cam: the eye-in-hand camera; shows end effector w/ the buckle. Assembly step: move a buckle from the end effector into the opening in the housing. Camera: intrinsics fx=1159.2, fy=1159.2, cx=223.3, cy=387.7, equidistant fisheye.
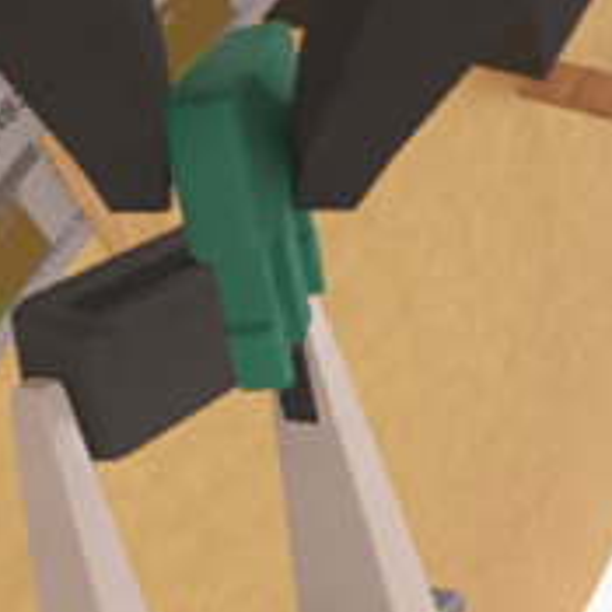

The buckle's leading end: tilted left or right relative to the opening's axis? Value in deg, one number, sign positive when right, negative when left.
8

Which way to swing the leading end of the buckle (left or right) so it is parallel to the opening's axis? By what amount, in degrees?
8° left

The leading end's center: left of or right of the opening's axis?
Right

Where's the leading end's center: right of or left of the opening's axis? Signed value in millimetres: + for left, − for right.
-17.8

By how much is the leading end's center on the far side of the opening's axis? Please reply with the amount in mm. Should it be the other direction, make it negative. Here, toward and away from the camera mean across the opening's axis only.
-28.6

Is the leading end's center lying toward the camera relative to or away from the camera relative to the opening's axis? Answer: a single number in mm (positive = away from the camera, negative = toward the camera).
-28.6

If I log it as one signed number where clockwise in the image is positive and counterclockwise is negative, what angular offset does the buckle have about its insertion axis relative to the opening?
-26°

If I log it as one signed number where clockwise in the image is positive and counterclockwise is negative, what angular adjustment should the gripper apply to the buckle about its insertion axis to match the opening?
26°

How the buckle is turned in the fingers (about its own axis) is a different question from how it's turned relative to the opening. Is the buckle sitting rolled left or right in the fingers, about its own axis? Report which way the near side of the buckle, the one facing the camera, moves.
Left

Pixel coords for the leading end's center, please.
[286, 334]

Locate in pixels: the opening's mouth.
[154, 272]

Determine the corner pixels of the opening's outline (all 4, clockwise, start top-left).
[61, 305], [206, 235], [238, 242], [93, 315]

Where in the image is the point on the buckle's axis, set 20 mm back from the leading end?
[257, 191]

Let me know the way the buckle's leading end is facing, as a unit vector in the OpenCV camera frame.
[0.20, 0.86, 0.46]

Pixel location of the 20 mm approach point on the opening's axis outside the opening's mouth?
[141, 146]

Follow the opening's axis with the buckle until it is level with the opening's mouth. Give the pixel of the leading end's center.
[286, 342]
